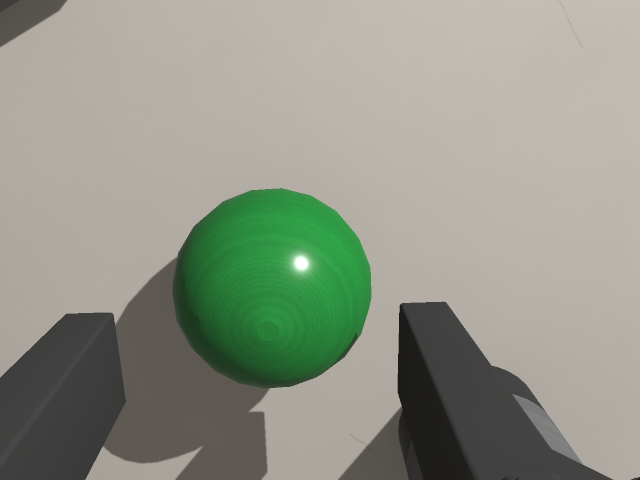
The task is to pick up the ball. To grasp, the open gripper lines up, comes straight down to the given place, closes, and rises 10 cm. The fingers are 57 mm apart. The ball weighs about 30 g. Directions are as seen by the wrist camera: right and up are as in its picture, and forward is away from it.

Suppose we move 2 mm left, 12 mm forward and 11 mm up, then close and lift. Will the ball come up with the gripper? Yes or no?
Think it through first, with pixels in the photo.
Open fingertips: (131, 300) and (384, 292)
Their height above the table: 28 mm
Way in: clear.
The fingers overlap it by 18 mm from their tips.
Width at the pads: 43 mm
Once gripped, the pads press on it about 10° from head-on.
Weight: about 30 g
Center of mass: (273, 286), 0 mm horizontally from the middle of where it's gripped
The pads can hold that.
Answer: Yes

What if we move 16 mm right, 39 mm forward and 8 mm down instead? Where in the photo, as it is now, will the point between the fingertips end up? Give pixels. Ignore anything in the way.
(332, 355)

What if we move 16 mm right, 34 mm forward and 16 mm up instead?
(332, 267)

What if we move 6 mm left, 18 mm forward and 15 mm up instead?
(241, 276)

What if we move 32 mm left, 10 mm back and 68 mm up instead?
(81, 3)

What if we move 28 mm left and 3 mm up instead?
(123, 339)

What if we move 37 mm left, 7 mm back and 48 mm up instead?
(64, 111)

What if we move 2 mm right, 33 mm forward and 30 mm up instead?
(282, 217)
